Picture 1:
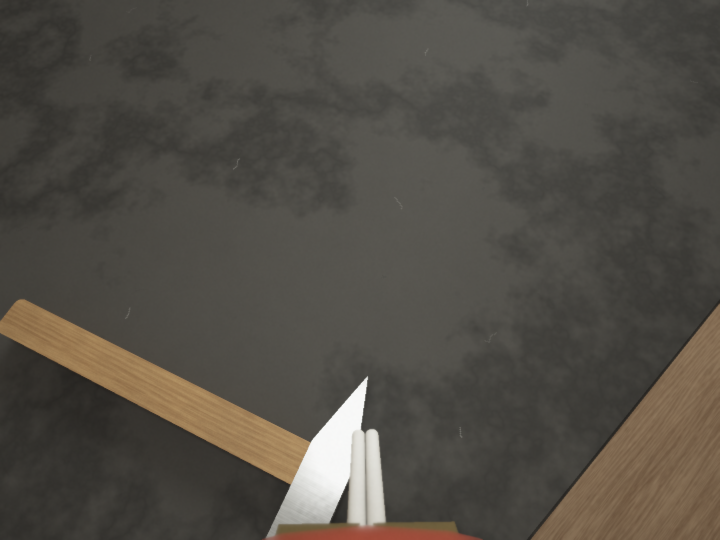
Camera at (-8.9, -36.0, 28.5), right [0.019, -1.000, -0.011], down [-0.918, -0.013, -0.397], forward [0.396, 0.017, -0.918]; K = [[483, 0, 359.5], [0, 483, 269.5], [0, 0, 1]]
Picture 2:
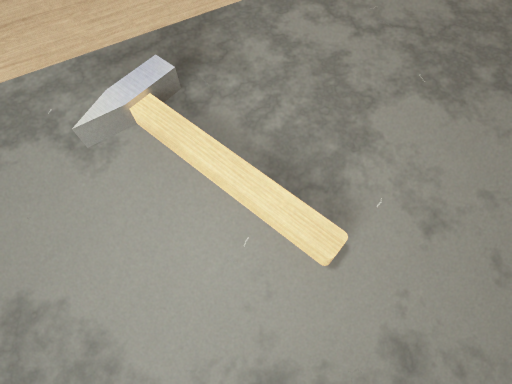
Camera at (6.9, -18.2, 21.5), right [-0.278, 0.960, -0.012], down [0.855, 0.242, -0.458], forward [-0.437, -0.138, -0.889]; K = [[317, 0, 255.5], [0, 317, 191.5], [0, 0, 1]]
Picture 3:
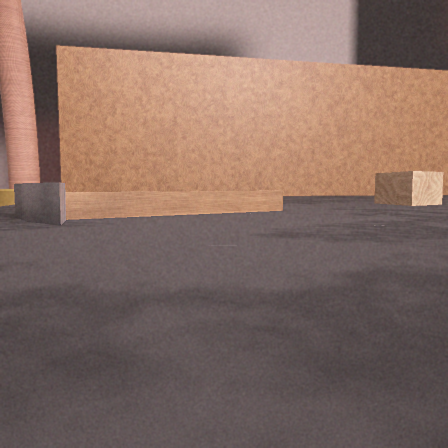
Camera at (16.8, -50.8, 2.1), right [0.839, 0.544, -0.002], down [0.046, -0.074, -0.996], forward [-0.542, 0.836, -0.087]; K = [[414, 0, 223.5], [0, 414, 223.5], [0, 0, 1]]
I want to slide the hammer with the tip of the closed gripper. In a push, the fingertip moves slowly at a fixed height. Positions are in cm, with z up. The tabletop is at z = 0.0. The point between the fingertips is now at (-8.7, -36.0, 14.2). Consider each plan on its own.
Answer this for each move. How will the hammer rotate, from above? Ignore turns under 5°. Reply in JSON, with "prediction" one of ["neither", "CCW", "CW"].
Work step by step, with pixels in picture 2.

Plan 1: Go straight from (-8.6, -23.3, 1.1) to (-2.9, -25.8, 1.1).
Center of mass: (145, 104)
Path: (250, 128) to (197, 180)
Looking along the push, its line passes 8.5 cm left of the center of mass.
Pushing on the left turns it clockwise.
Answer: {"prediction": "CW"}

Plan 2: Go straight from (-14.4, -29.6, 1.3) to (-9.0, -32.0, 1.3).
Center of mass: (145, 104)
Path: (203, 63) to (154, 101)
Looking along the push, its line passes 0.3 cm left of the center of mass.
That leaves almost no lever to turn it.
Answer: {"prediction": "neither"}

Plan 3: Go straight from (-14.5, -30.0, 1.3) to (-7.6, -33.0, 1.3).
Center of mass: (145, 104)
Path: (199, 61) to (135, 110)
Looking along the push, its line passes 0.1 cm right of the center of mass.
That leaves almost no lever to turn it.
Answer: {"prediction": "neither"}
